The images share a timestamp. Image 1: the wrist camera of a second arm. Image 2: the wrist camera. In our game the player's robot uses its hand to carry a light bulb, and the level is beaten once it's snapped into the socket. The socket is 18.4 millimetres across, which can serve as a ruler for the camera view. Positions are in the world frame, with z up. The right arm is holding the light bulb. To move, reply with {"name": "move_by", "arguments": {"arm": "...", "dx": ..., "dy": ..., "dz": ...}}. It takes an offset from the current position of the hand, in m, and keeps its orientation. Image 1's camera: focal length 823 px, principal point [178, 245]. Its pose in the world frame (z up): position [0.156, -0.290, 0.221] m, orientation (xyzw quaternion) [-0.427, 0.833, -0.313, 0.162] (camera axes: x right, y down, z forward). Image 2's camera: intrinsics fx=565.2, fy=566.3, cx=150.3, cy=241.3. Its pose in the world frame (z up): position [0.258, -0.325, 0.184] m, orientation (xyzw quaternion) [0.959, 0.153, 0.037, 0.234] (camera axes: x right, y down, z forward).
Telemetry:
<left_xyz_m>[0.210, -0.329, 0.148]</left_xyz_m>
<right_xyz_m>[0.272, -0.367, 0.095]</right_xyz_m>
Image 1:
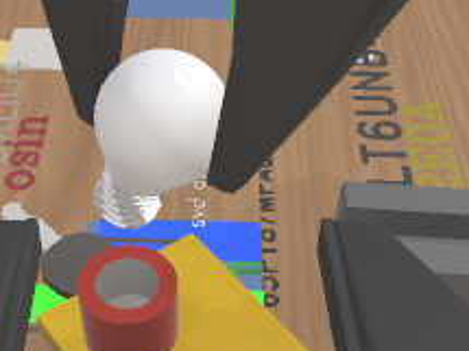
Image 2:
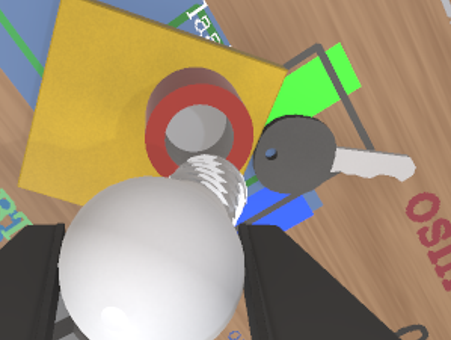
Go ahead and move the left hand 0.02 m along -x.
{"name": "move_by", "arguments": {"arm": "left", "dx": -0.020, "dy": 0.000, "dz": 0.000}}
